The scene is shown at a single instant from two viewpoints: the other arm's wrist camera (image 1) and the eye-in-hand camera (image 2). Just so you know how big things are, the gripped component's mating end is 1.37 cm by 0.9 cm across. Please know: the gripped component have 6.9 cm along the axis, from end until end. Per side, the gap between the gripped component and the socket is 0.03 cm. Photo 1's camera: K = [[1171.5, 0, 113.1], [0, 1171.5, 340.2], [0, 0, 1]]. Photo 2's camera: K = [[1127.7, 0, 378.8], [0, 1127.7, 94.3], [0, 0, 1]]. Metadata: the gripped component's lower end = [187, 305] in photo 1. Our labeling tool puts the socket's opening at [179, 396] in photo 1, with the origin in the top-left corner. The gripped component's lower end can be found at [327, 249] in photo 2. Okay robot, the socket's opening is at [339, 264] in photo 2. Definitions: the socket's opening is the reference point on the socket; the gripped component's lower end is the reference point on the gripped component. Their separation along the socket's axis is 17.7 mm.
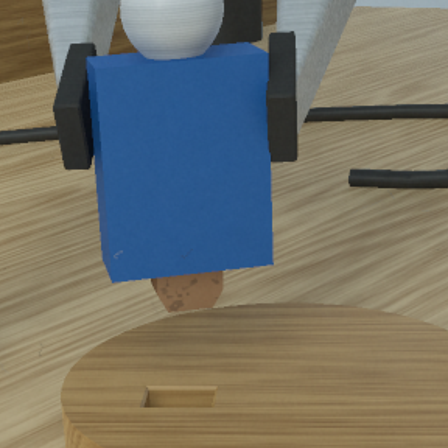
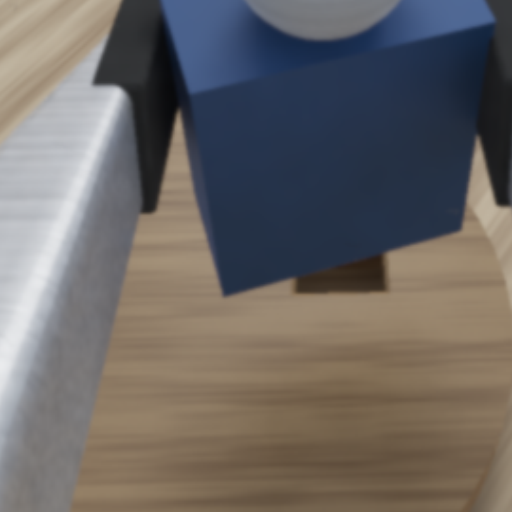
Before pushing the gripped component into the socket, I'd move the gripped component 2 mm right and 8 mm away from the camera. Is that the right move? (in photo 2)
No. Roll the gripped component 16° clockwise, as seen from its top. Then make that move, and slide it straight in.

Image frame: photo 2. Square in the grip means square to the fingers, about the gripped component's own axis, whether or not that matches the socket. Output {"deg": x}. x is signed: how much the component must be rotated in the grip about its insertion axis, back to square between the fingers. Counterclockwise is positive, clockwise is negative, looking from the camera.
{"deg": -16}

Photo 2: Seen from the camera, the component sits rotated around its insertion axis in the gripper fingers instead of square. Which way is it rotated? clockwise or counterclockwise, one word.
counterclockwise

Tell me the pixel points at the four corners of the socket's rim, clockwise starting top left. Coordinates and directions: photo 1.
[148, 387], [215, 386], [211, 405], [142, 405]

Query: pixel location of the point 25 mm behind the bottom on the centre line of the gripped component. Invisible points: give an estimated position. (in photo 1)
[181, 190]

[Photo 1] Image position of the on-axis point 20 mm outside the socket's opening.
[174, 307]

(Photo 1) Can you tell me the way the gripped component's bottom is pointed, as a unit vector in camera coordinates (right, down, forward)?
[0.07, 0.93, 0.37]

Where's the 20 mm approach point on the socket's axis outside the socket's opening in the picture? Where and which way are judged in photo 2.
[340, 195]

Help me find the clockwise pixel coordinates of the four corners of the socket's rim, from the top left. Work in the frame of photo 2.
[295, 239], [383, 237], [385, 290], [295, 292]

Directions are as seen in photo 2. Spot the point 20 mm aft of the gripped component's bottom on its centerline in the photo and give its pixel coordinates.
[326, 169]

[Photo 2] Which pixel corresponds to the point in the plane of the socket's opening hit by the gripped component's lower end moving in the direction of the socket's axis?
[328, 307]

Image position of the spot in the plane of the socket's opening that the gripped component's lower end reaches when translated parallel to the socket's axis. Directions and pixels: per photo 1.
[192, 381]
